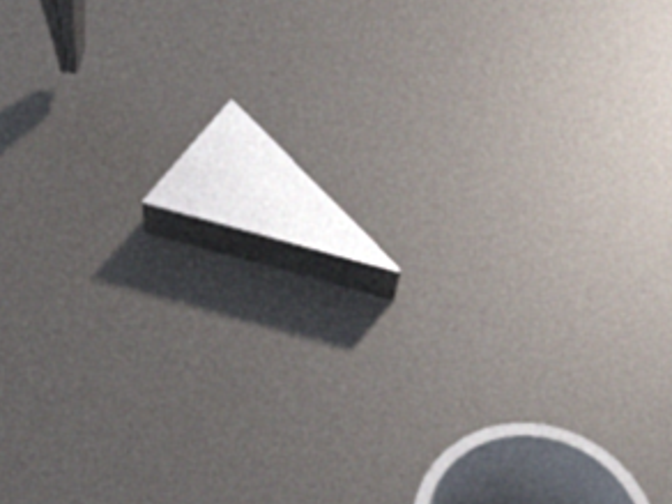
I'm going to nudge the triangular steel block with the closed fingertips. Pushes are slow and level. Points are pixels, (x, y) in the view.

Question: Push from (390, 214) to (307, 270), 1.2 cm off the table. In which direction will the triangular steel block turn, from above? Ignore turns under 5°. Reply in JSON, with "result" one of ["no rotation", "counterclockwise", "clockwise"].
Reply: {"result": "clockwise"}
